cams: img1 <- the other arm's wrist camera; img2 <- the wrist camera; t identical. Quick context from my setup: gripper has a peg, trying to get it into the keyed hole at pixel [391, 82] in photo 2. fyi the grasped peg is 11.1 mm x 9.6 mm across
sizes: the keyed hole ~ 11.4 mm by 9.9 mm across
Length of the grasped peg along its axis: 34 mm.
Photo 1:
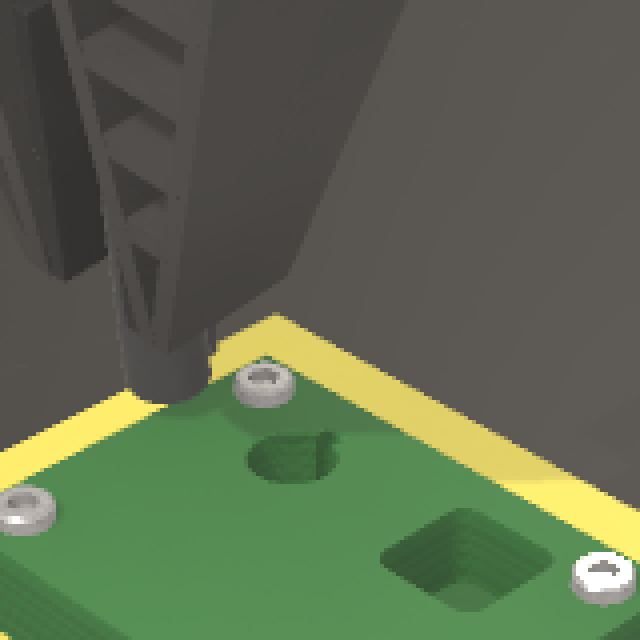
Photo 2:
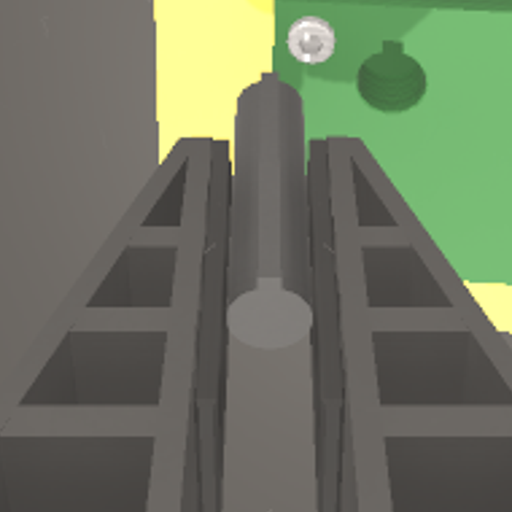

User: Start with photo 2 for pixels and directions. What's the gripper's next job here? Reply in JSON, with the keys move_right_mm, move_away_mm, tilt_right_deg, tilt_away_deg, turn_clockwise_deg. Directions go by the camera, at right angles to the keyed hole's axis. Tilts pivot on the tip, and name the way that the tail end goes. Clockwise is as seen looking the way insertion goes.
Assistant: {"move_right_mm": 17.0, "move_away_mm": -3.1, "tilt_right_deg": -6, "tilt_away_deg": -8, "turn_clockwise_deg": 0}
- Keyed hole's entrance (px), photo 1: (292, 456)
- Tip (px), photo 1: (168, 374)
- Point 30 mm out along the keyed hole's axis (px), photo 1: (287, 211)
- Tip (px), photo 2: (269, 106)
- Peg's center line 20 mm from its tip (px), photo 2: (269, 220)
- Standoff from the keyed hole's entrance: 3.8 mm
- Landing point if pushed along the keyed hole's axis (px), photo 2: (271, 91)
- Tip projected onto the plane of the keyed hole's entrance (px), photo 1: (169, 403)
